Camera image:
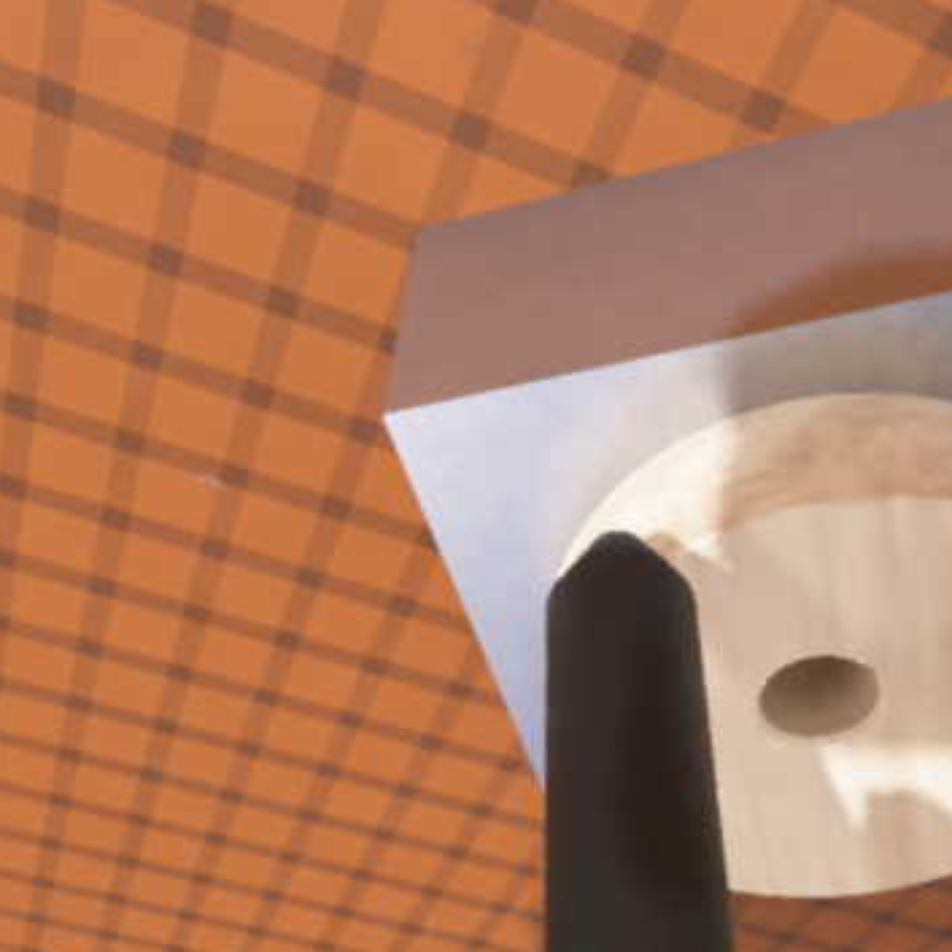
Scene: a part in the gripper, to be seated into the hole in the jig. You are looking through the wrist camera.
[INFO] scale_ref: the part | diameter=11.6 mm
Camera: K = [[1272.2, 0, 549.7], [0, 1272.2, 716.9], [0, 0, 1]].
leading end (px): [617, 551]
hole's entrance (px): [819, 702]
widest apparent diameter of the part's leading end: 56 px
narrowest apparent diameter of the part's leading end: 43 px
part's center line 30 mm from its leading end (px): [634, 855]
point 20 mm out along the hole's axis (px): [846, 868]
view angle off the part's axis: 40.7°
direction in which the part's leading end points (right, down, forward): [0.00, -0.74, 0.67]
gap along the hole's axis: 7.2 mm
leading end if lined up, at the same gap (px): [828, 758]
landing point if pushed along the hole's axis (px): [616, 495]
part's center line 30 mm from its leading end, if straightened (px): [622, 855]
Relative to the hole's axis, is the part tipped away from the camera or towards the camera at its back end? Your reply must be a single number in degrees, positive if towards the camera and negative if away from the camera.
-0.3
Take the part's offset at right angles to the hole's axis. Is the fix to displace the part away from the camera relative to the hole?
Yes
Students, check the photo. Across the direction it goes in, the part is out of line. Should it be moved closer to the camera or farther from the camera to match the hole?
Farther
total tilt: 1.4°
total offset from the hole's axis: 32.9 mm
